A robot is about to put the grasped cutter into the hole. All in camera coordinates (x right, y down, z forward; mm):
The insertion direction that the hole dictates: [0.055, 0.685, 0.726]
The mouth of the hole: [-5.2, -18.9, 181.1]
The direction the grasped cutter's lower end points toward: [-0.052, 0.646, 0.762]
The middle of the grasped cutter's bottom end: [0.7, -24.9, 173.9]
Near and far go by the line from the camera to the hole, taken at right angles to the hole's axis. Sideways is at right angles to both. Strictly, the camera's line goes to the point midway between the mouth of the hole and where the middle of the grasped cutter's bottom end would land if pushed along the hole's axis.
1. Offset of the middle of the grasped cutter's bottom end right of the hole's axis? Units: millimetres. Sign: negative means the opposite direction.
+6.3

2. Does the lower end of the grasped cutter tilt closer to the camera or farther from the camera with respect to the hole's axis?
farther

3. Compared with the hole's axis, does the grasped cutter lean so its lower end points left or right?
left

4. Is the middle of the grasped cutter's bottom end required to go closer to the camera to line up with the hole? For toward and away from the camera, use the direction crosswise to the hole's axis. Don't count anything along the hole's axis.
no
